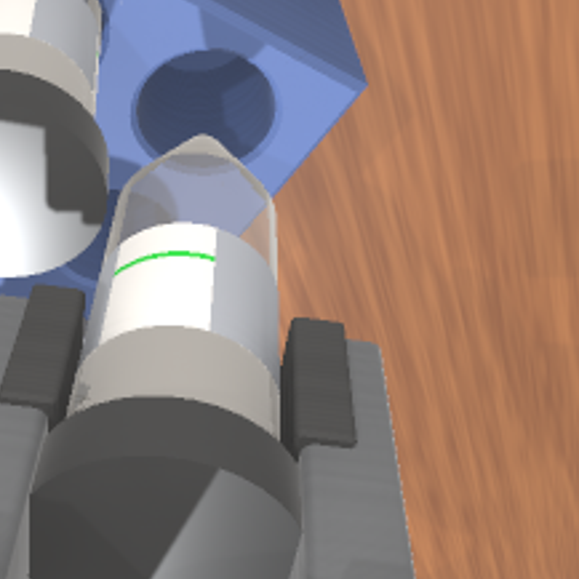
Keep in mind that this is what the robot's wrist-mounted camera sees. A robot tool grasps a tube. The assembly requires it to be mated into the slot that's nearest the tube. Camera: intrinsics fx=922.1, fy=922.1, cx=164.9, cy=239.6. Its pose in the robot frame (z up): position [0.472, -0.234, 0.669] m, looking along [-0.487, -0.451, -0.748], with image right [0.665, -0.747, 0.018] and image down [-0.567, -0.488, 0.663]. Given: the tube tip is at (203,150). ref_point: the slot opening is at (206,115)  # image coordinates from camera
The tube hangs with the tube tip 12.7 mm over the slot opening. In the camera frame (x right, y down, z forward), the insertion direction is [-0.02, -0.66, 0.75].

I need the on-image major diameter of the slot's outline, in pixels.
140

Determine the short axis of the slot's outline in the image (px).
117

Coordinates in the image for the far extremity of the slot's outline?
(211,170)

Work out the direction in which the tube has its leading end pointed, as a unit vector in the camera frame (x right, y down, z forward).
[0.09, -0.58, 0.81]

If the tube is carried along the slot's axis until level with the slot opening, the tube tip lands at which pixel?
(200,112)

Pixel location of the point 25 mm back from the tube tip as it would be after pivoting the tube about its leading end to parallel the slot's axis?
(210,239)

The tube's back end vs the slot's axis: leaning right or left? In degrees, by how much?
5 deg left

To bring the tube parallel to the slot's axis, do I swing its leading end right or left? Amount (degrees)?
5 deg left

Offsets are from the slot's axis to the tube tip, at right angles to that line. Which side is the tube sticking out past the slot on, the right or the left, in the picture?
left

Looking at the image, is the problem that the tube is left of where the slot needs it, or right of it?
It's left of it.

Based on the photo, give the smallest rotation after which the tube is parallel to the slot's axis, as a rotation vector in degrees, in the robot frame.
[9, -1, 0]

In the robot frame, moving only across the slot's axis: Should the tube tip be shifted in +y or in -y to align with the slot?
-y

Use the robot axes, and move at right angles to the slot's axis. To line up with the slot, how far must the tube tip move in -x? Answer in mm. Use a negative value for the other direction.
0

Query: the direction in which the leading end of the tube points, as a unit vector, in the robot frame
[-0.01, -0.15, -0.99]

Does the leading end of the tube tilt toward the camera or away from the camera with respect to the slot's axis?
away

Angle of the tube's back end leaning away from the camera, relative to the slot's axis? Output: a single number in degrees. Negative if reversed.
-7
